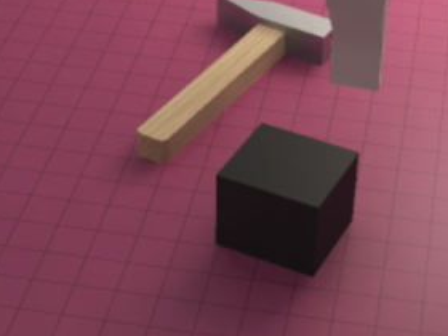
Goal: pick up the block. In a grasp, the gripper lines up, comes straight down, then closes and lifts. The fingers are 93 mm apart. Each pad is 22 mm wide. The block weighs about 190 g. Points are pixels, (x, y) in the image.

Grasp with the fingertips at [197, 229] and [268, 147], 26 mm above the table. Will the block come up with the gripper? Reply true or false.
true
